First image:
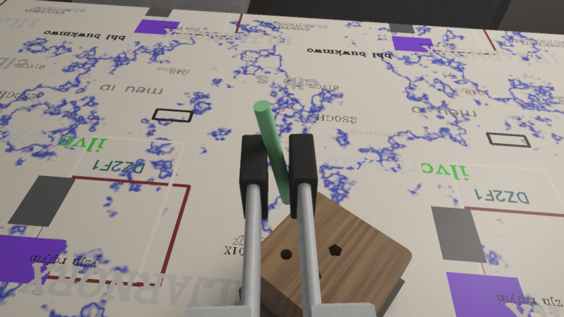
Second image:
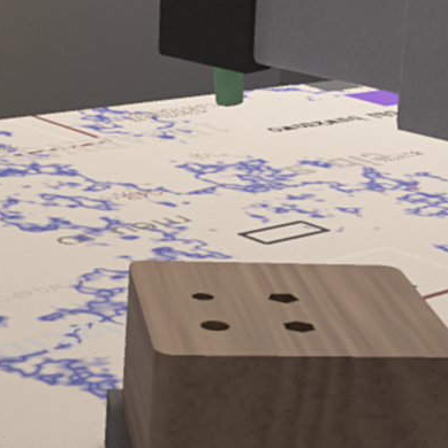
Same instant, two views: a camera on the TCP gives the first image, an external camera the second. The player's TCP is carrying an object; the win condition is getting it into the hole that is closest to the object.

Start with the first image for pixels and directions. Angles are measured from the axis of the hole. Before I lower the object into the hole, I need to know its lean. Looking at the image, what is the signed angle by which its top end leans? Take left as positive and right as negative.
12°

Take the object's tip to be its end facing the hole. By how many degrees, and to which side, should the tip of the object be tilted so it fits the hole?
12° to the left

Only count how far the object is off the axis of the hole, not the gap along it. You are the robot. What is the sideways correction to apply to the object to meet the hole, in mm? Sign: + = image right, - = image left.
+0.8 mm

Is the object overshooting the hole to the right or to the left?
left

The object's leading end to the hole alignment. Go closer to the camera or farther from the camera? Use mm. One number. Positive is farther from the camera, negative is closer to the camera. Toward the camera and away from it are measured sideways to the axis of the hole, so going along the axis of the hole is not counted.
+0.4

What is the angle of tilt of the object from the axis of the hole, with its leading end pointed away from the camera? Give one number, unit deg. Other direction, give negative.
+1

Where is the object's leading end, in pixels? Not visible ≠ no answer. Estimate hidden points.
(288, 199)

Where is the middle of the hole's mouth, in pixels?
(286, 254)

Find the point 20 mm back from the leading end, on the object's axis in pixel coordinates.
(277, 163)

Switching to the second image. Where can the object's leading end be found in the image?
(229, 101)

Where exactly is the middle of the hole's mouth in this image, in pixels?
(214, 325)

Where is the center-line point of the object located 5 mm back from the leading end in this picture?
(227, 74)

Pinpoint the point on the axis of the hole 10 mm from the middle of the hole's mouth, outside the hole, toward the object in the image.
(218, 273)

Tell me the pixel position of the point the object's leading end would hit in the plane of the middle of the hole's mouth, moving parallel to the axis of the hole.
(213, 327)

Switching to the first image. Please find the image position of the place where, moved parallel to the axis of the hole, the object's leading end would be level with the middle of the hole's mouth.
(284, 255)

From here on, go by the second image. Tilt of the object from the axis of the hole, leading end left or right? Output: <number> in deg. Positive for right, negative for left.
+8
